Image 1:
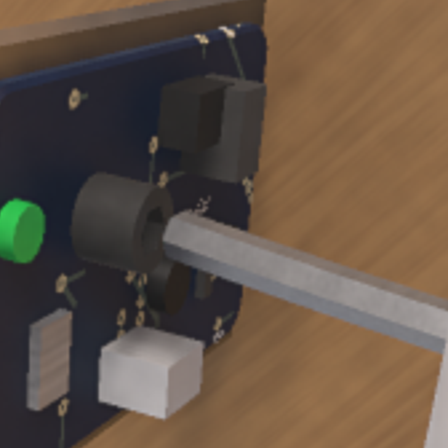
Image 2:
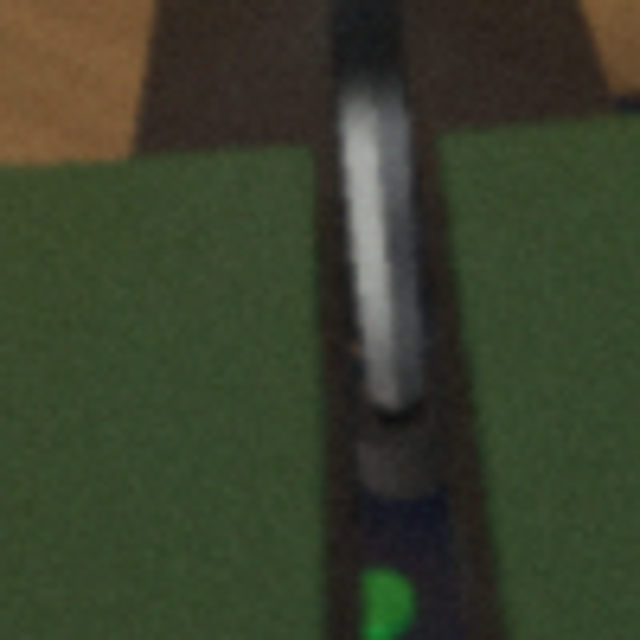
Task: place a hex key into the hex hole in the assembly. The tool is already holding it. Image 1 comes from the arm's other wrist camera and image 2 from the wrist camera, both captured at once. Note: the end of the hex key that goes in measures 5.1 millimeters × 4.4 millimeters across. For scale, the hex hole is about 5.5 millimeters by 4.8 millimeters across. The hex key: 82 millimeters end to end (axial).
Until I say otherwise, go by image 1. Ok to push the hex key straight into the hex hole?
Not yet. Swing the hex key's back end 5.8° up in the image and 2.7° farther from the camera, pivoting on its tip. Turn it 3.4° clockwise, as seen from its back end. Shift the hex key 0.6 mm closer to the camera. Then push it straight in.
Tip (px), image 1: (173,232)
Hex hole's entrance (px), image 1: (153,230)
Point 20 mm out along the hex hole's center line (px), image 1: (333,272)
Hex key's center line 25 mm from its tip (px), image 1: (392,309)
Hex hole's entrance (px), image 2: (399,407)
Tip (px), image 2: (395,386)
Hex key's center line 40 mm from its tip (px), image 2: (368,57)
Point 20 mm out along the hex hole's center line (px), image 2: (366,249)
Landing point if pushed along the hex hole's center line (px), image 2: (398,401)
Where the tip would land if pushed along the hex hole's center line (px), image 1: (156,228)

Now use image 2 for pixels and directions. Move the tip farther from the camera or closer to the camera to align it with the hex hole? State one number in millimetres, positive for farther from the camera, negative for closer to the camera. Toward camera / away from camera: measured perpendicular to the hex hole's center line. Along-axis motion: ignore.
-0.7

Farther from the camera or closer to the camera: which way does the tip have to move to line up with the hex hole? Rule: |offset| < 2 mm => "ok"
ok
